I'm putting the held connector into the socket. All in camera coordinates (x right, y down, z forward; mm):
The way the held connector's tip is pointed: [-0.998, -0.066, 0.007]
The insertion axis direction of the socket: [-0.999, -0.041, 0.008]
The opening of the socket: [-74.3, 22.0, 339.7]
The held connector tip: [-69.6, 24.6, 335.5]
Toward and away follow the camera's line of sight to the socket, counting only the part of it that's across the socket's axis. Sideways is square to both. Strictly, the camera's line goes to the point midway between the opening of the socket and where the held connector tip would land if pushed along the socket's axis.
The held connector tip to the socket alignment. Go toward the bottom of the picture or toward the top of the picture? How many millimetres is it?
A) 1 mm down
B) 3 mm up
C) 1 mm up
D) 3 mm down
B
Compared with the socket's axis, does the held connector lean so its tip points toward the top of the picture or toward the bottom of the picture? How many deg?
1 degree up
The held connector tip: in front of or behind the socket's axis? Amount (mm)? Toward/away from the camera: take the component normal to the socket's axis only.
4 mm in front
